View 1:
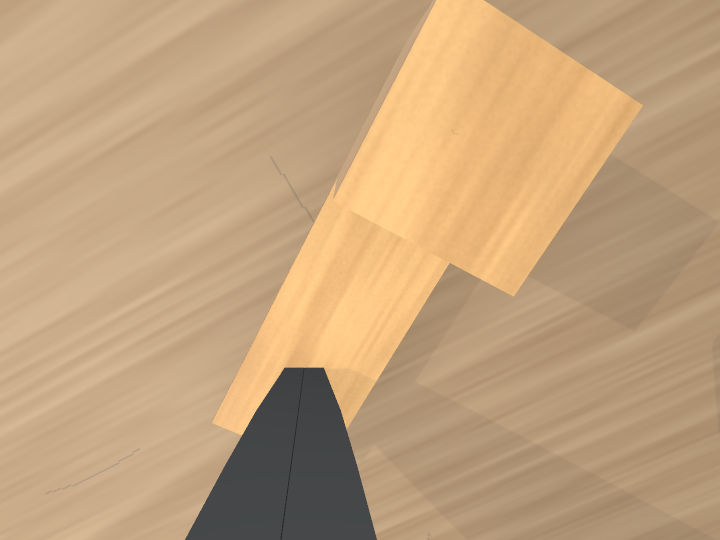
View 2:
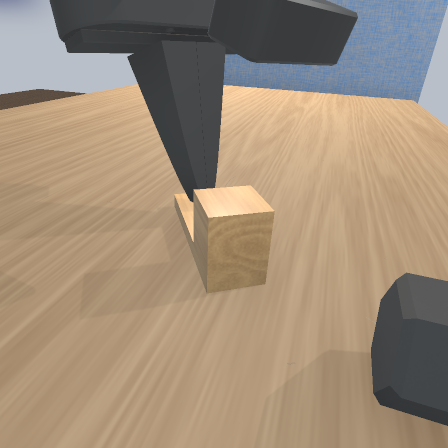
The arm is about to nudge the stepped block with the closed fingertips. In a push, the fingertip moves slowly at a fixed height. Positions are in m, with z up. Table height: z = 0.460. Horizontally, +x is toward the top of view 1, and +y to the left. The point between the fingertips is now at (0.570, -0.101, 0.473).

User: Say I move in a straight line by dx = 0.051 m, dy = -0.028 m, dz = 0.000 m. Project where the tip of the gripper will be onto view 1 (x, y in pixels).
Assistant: (422, 183)

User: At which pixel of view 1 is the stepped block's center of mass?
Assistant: (399, 224)

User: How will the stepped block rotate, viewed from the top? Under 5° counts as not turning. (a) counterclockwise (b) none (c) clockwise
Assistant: b

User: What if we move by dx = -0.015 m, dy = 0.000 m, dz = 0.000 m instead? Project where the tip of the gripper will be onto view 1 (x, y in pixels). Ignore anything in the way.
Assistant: (308, 434)
